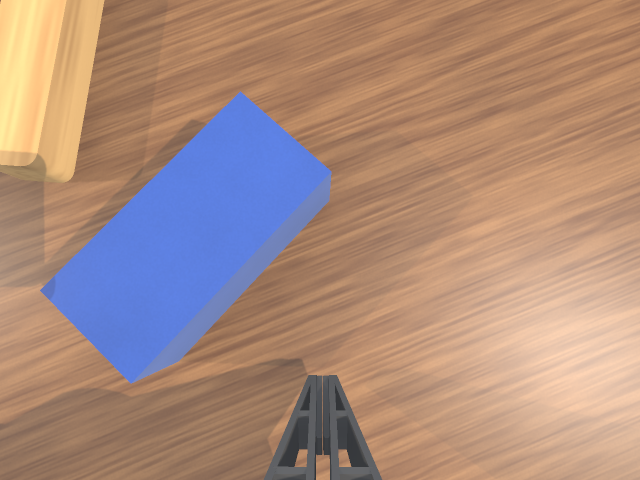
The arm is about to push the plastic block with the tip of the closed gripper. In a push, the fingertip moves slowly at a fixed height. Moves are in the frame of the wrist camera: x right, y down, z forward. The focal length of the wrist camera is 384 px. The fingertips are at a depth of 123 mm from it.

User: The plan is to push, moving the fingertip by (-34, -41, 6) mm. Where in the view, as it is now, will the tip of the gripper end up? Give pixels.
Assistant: (222, 255)

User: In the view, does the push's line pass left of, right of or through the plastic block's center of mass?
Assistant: Through it

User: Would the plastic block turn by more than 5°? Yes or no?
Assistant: No

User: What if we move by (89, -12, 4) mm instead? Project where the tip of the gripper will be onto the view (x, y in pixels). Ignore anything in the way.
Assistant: (593, 343)

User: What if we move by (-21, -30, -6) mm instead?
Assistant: (254, 292)

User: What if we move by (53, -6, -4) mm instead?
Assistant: (493, 369)

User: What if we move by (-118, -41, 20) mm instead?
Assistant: (5, 253)
